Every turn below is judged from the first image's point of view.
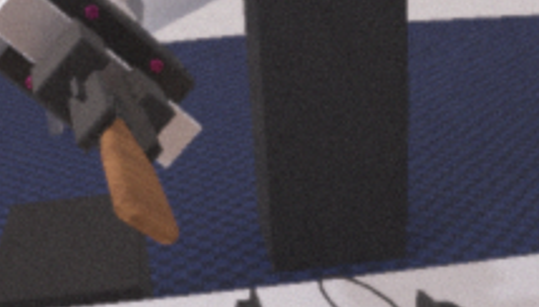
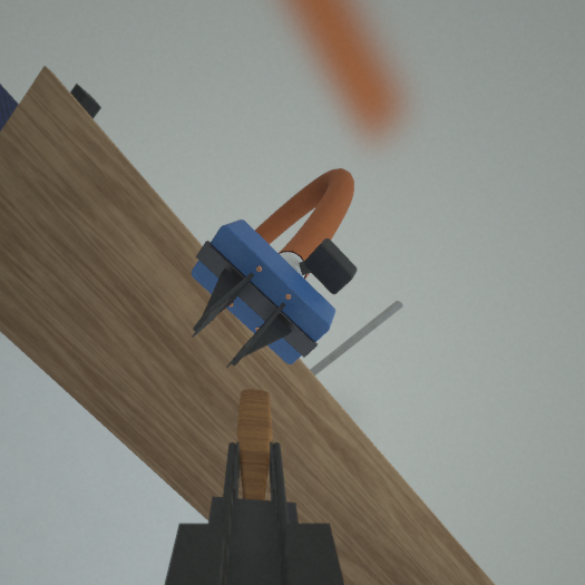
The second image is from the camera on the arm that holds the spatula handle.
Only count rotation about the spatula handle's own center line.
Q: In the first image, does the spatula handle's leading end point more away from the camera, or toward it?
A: toward

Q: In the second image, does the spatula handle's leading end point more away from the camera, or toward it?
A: away

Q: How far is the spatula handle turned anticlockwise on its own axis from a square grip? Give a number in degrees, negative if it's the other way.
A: 5
